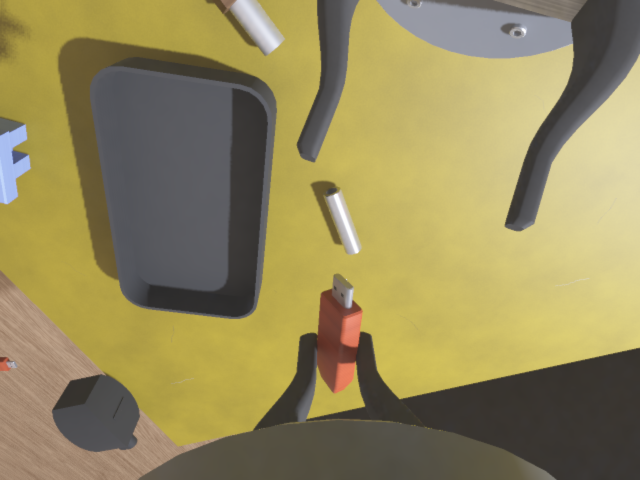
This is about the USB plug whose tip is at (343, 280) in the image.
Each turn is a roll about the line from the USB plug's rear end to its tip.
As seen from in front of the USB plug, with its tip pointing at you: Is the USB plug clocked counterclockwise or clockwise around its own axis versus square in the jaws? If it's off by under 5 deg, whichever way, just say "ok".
Counterclockwise
